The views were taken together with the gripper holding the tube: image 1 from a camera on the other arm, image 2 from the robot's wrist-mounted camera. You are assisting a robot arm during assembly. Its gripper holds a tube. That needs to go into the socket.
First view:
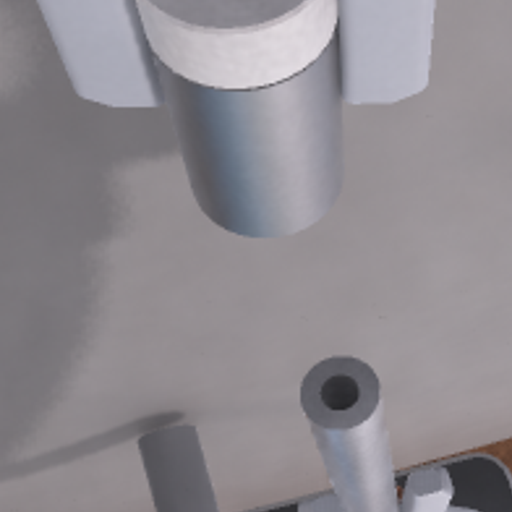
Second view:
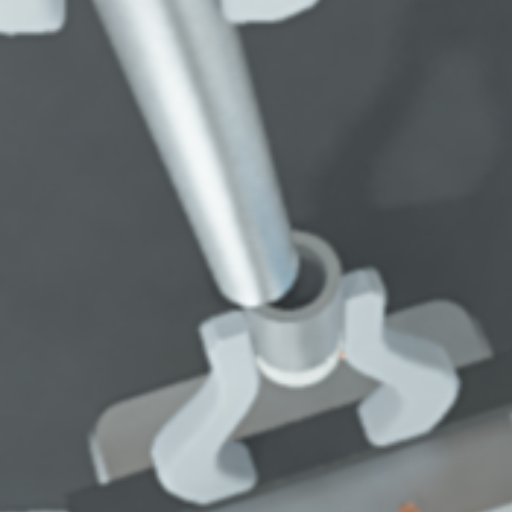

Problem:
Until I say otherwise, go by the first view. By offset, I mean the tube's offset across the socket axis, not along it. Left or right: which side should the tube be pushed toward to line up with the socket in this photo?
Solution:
left
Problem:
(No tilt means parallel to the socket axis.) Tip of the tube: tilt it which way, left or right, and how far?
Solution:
5° to the right
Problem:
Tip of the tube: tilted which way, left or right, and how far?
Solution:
5° to the left
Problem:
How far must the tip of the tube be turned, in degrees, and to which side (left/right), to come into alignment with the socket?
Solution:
5 degrees, right
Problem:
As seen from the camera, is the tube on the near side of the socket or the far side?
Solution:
near
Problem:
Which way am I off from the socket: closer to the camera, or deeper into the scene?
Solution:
Closer to the camera.
